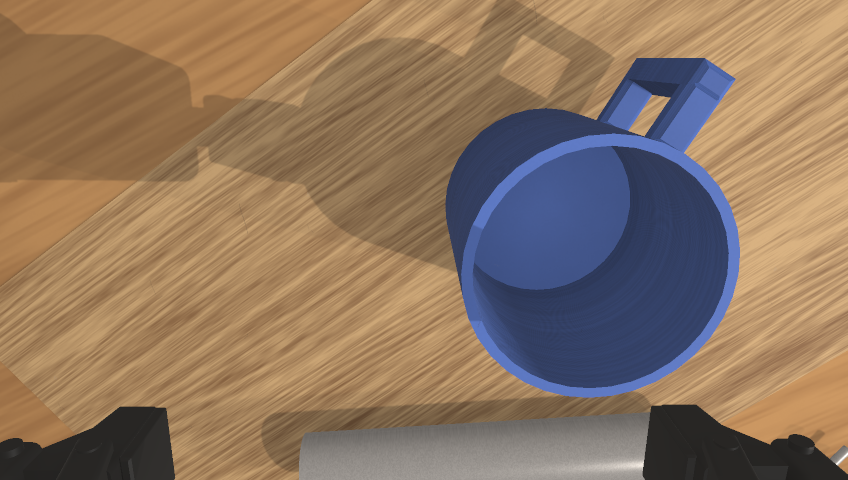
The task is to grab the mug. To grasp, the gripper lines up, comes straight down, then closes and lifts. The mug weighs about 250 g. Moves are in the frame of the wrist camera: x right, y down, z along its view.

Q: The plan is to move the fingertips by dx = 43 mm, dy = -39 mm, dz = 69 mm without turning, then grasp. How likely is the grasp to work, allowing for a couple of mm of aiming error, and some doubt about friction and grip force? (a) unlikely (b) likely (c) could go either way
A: a

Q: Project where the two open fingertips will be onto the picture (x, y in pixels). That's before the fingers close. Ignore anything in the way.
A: (379, 261) and (696, 261)
